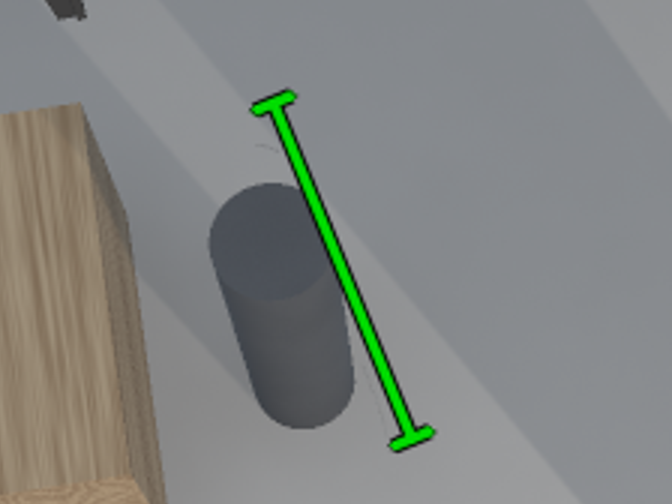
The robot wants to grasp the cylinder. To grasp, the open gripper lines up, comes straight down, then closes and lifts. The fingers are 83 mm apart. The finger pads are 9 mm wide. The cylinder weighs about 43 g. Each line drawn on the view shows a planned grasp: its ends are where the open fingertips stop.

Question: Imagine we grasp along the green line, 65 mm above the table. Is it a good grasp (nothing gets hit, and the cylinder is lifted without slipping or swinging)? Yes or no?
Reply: No
